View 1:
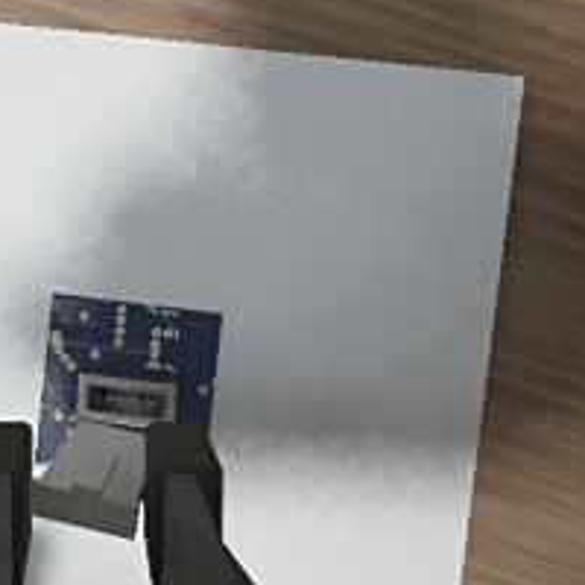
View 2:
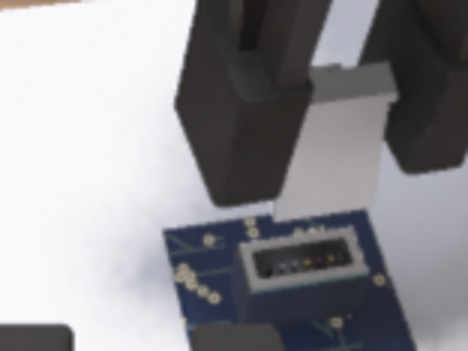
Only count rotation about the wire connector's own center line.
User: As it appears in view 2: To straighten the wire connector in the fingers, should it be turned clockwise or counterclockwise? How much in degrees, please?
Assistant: counterclockwise, 9°
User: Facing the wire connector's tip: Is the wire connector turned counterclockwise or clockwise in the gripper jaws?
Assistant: counterclockwise
